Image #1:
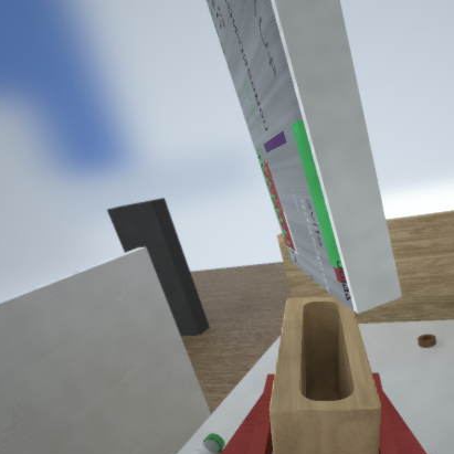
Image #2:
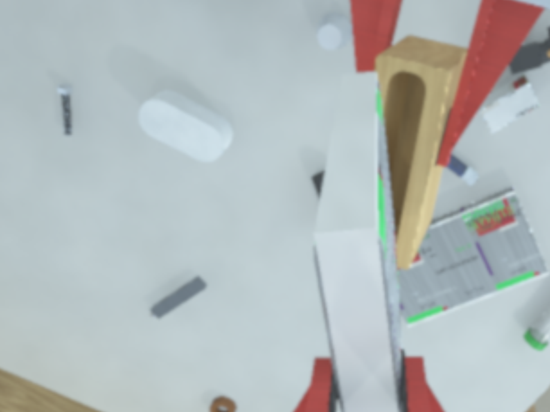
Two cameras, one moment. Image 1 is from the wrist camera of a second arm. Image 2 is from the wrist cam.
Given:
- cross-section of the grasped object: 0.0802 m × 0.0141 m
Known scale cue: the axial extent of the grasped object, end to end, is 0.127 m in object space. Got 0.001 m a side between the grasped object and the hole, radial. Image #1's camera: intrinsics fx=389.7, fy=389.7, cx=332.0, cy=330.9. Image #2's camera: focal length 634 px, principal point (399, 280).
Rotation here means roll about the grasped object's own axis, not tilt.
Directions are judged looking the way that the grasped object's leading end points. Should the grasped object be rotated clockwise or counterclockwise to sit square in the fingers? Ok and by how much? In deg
5.5 deg clockwise

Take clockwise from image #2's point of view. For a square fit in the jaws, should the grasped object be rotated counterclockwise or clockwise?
Clockwise

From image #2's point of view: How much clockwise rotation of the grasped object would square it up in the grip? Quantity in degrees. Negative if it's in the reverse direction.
+5.5

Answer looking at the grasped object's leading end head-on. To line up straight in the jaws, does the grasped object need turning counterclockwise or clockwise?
Counterclockwise

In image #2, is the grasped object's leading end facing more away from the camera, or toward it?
Away
